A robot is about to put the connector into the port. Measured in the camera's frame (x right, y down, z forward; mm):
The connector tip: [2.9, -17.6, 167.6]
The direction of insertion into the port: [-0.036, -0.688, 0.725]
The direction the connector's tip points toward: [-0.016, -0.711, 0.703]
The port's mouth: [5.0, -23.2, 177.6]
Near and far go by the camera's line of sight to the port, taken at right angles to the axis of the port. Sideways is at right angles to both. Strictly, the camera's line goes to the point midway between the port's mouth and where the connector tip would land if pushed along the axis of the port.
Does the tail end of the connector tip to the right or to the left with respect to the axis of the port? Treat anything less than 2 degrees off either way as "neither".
neither

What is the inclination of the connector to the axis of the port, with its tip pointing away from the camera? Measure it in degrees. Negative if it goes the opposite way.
-2

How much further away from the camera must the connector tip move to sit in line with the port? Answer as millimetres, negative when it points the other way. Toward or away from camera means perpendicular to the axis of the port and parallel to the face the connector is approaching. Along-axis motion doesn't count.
3.0

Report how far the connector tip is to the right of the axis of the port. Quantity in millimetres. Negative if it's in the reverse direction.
-2.2
